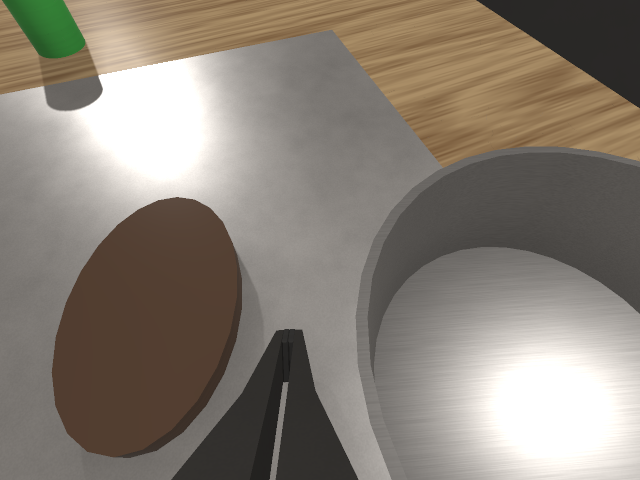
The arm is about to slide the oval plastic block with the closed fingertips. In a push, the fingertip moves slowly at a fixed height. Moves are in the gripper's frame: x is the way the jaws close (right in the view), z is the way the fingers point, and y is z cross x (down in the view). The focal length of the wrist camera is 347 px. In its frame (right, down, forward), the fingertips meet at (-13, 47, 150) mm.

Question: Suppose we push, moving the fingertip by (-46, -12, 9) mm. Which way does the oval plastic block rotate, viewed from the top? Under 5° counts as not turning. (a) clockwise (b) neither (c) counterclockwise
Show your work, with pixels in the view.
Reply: The push goes from (290, 347) to (187, 317).
In the view, it goes mostly left.
The center of mass is at (157, 305).
The push's line passes through the center of mass.
Pushing left, through the center of mass, slides it with almost no turn.
Answer: b

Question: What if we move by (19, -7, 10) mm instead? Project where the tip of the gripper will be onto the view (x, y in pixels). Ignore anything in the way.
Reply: (332, 322)

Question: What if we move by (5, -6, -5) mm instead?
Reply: (300, 338)

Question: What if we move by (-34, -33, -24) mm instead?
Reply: (186, 287)
